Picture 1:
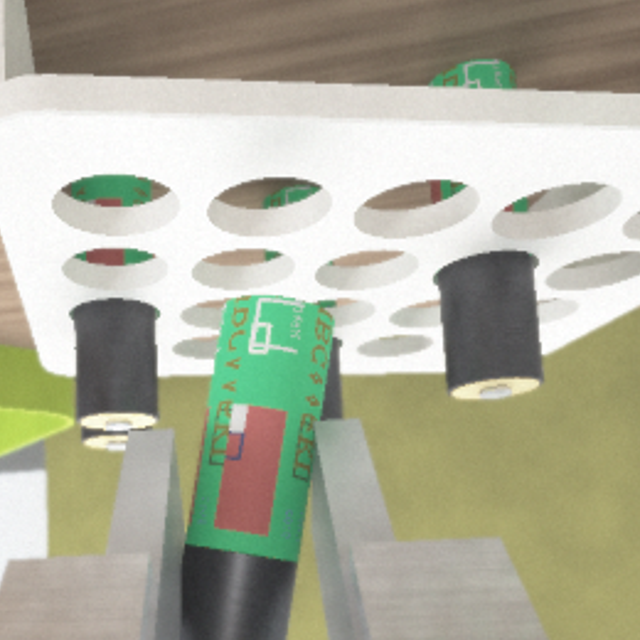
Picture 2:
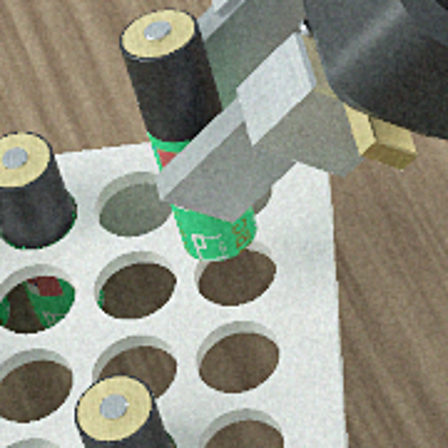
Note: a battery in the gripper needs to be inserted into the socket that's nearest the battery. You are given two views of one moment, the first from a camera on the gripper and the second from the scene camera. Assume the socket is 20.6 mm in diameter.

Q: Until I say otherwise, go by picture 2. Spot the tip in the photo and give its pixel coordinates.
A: (220, 235)
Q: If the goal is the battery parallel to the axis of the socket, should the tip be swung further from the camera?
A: yes
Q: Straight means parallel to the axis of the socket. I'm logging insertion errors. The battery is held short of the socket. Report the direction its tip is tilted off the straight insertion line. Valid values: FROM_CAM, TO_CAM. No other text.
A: TO_CAM
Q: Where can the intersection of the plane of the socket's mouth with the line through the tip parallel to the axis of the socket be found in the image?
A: (231, 275)
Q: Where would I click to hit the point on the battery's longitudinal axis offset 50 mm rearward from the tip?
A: (173, 82)
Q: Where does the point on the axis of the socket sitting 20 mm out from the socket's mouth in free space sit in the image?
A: (222, 225)
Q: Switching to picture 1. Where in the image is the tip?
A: (278, 313)
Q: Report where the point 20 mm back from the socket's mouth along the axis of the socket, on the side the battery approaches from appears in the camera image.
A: (275, 327)
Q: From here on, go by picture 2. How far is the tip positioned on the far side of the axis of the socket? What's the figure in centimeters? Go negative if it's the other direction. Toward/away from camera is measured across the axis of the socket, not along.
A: -0.07
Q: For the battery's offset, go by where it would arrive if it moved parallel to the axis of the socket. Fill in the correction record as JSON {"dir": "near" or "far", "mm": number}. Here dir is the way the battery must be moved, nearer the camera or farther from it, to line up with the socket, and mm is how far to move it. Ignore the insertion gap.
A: {"dir": "far", "mm": 0.7}
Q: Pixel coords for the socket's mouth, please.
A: (235, 271)
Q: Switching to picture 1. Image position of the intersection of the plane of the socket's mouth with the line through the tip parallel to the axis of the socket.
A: (273, 212)
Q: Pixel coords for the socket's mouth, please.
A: (269, 209)
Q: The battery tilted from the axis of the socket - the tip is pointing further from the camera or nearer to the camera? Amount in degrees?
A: nearer, 1°
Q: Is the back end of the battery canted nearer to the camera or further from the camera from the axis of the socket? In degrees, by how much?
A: further, 1°
